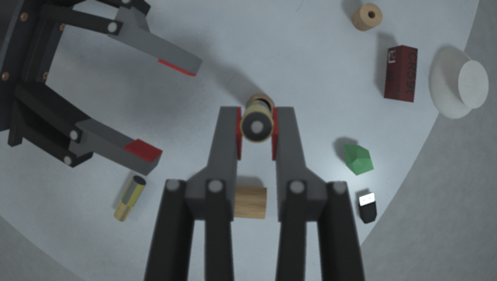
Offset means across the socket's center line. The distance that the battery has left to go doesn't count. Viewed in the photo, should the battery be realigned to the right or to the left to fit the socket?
Right
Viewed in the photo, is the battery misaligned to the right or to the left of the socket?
Left
